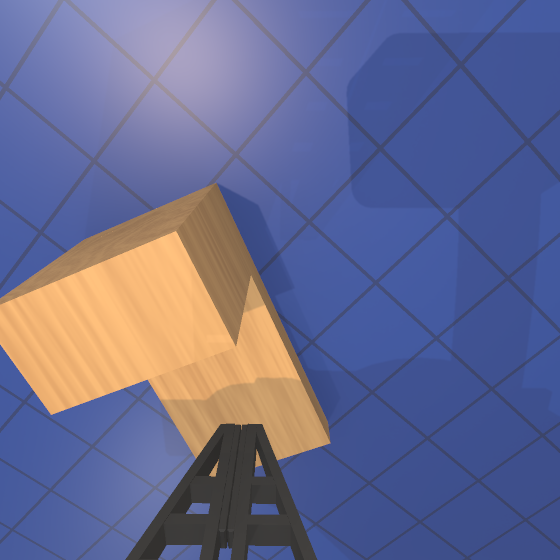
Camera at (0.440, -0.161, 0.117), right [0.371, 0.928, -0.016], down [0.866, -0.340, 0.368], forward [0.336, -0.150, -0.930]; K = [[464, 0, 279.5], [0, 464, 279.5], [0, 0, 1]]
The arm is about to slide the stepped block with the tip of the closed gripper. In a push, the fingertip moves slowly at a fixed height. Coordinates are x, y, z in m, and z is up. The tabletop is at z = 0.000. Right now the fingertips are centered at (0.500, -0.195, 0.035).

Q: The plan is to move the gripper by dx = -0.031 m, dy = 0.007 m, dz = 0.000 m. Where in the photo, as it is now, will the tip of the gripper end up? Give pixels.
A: (212, 301)

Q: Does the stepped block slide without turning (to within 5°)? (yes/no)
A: no
